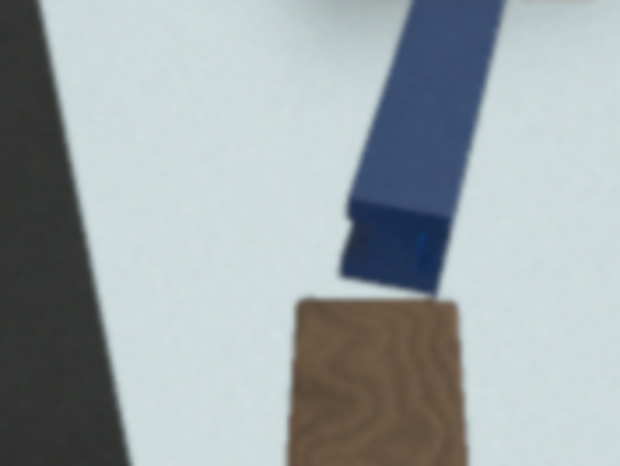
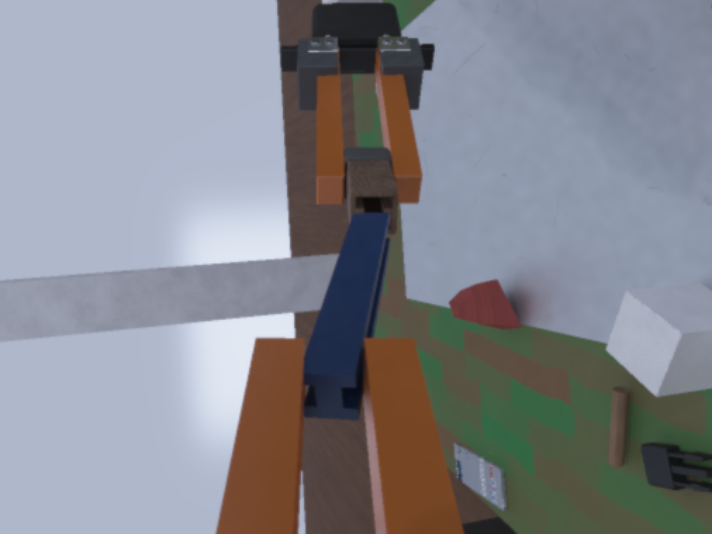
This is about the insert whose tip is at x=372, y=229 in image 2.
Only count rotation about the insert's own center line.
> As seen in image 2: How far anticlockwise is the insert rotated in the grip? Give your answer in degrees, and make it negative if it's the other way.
5
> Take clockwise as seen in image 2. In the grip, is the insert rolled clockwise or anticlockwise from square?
Anticlockwise
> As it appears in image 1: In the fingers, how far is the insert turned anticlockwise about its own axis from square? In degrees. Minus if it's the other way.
-5
